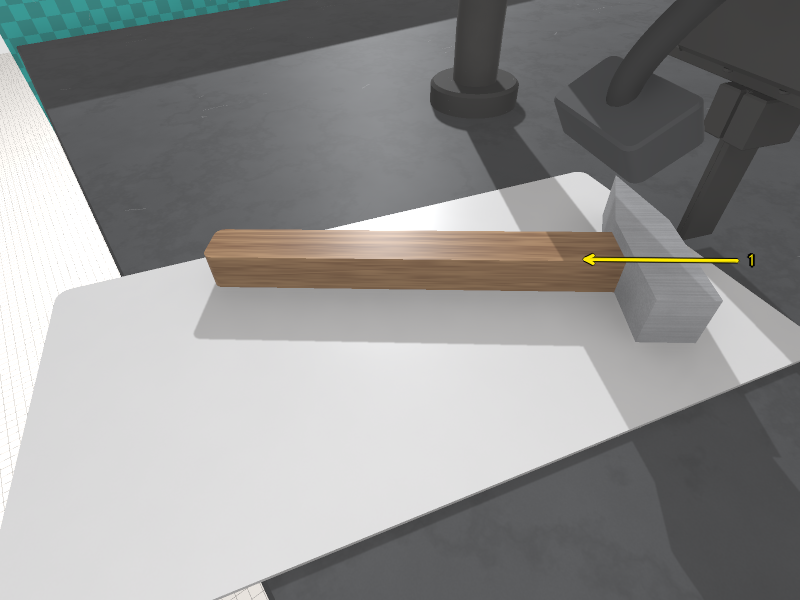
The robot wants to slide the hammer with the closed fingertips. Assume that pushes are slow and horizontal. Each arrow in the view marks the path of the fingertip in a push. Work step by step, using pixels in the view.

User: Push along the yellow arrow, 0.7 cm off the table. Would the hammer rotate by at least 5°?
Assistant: Center of mass: (616, 261)
Path: (737, 260) to (585, 259)
Looking along the push, its line passes 1.1 cm right of the center of mass.
Pushing on the right turns it counterclockwise.
Answer: Yes
